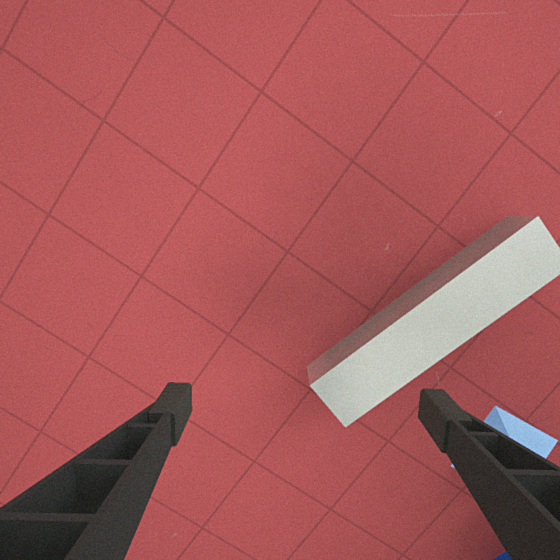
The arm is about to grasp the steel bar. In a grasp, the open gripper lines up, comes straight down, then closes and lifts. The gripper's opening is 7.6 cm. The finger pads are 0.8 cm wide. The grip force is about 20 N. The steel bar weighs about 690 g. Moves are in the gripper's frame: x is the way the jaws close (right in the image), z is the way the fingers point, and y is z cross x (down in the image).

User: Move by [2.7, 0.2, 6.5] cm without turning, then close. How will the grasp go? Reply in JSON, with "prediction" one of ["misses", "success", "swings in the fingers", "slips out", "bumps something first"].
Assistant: {"prediction": "bumps something first"}
